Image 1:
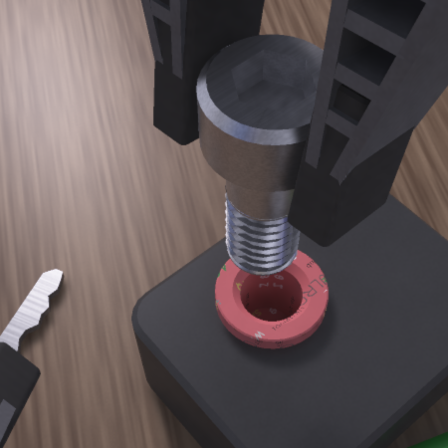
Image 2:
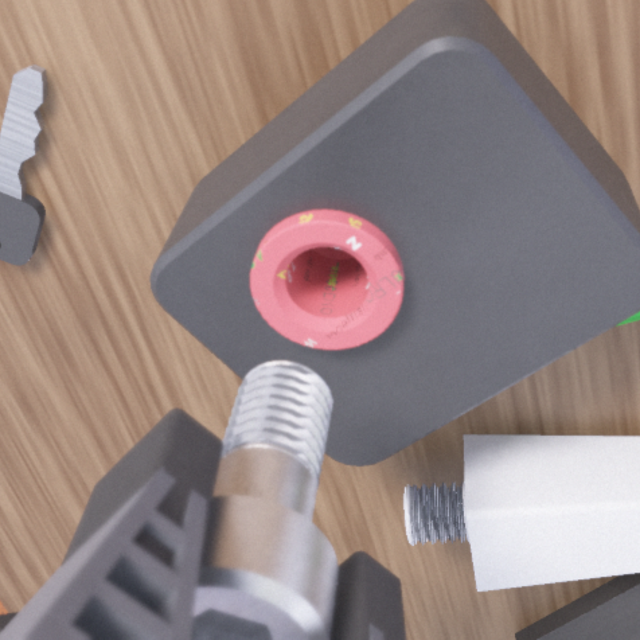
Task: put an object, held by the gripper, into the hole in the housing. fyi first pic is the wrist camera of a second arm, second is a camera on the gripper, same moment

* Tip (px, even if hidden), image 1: (261, 247)
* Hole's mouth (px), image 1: (271, 289)
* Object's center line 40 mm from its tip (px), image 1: (270, 114)
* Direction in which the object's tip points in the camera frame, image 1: [0.02, 0.50, 0.87]
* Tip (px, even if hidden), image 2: (286, 395)
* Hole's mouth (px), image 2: (325, 288)
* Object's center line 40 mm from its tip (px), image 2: (238, 594)
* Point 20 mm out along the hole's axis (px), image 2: (312, 352)
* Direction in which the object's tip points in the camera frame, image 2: [0.10, -0.51, 0.85]
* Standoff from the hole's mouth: 26 mm
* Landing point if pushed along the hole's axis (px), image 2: (306, 307)
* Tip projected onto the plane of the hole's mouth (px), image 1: (257, 305)
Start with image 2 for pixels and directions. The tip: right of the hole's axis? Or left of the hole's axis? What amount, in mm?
Left, 3 mm
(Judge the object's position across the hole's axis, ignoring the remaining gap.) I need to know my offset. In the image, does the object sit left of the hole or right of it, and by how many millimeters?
Left of it, 3 mm
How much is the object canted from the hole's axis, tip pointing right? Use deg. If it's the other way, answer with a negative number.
0
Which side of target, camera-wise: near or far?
Far.
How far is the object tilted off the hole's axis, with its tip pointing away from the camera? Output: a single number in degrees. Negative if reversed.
0
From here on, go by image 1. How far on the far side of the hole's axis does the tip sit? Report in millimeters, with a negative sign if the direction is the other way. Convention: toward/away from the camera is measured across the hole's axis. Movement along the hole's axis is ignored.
-5
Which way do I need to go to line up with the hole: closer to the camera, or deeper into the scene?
Deeper into the scene.
